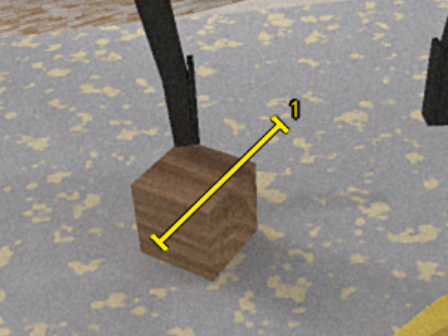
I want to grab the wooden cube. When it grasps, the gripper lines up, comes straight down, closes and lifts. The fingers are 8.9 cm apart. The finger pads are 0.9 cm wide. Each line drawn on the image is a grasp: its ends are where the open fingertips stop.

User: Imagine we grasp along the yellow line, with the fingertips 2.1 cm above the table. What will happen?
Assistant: It's held firmly, and lifts cleanly.
